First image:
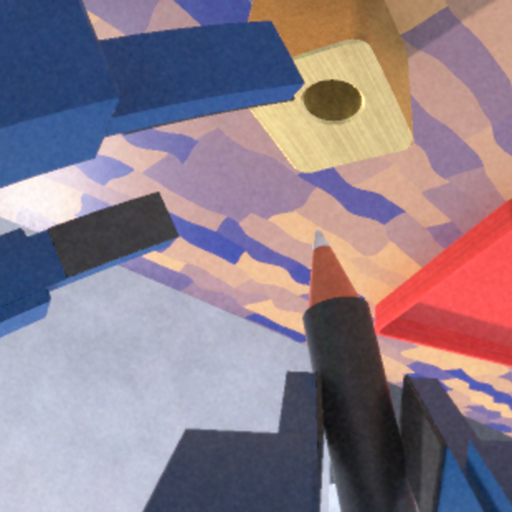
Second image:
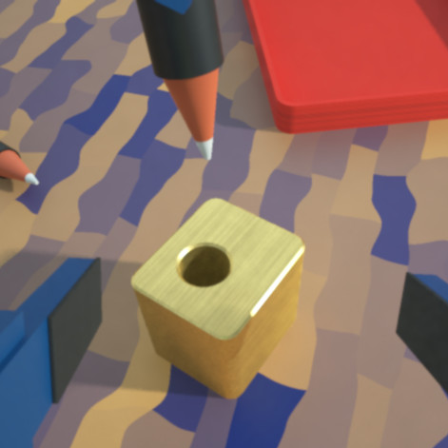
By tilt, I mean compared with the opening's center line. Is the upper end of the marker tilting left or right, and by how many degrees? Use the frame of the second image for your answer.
Left, 5 degrees
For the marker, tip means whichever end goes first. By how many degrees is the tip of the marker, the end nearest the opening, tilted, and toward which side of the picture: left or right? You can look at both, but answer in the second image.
5° to the right
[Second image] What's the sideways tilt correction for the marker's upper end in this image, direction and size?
Right, 5°
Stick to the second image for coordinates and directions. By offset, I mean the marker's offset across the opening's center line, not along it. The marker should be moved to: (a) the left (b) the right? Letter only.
a
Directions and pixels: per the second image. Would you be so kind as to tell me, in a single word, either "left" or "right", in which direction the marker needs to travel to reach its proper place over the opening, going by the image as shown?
left
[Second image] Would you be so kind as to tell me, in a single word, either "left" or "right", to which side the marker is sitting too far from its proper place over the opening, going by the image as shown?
right
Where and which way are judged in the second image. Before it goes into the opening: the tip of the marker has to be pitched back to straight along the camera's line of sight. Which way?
Away from the lens
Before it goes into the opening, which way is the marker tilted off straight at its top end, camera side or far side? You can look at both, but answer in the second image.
Far side
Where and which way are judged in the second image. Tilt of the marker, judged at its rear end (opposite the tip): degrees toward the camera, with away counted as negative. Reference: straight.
-12°
